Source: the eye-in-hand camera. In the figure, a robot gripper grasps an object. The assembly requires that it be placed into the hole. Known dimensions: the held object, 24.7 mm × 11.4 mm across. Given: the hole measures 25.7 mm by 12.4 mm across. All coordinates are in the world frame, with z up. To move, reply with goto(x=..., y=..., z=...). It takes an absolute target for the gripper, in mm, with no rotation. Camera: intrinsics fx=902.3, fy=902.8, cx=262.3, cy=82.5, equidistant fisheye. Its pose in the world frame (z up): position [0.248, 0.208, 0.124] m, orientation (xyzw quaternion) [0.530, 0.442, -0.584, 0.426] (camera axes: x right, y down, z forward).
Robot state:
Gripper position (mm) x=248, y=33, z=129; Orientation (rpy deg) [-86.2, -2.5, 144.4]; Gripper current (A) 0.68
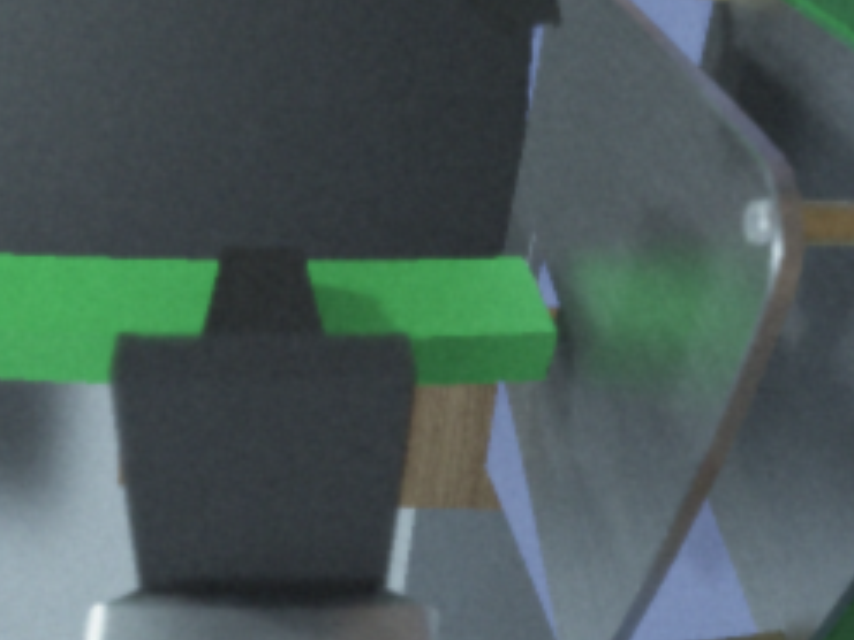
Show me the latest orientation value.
[-86.2, -2.5, 144.4]

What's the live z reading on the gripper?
129
